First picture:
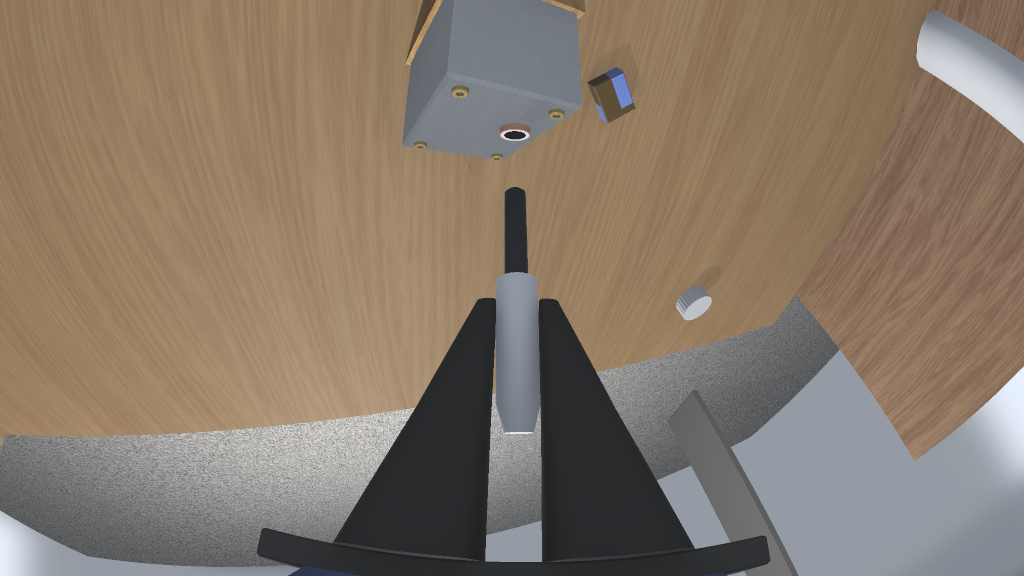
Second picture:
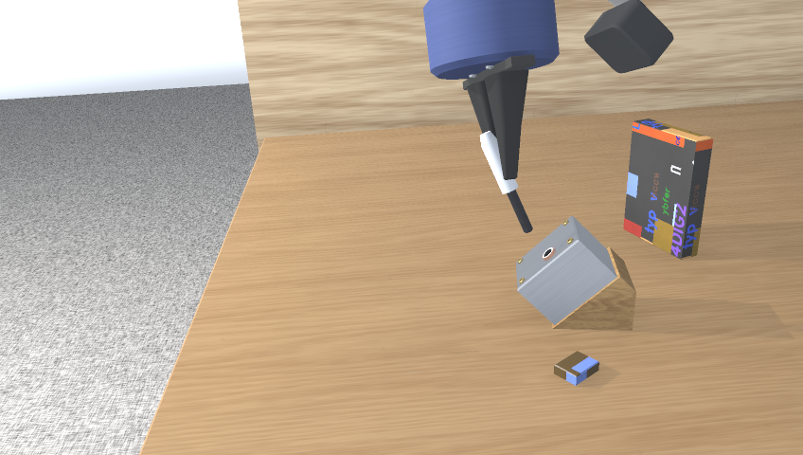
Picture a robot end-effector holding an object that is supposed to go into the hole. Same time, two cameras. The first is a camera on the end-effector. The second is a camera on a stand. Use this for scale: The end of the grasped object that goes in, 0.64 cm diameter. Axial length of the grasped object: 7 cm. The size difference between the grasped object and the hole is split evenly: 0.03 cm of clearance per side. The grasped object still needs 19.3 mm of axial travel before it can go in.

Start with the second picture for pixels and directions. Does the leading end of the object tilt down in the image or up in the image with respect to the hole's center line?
Down

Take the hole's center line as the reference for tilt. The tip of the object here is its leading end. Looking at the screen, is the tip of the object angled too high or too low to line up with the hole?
Too low

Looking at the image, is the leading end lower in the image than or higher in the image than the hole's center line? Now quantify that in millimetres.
Higher, 1.6 mm

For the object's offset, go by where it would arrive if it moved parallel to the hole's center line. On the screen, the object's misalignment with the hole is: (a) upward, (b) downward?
(a) upward
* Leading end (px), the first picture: [515, 191]
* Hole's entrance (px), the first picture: [514, 135]
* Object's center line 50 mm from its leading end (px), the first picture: [517, 354]
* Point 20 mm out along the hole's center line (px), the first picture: [514, 195]
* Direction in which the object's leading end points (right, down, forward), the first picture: [-0.01, -0.91, 0.41]
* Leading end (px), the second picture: [529, 231]
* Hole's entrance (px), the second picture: [547, 252]
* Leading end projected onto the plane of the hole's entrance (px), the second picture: [549, 251]
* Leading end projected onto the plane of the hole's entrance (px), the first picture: [515, 133]
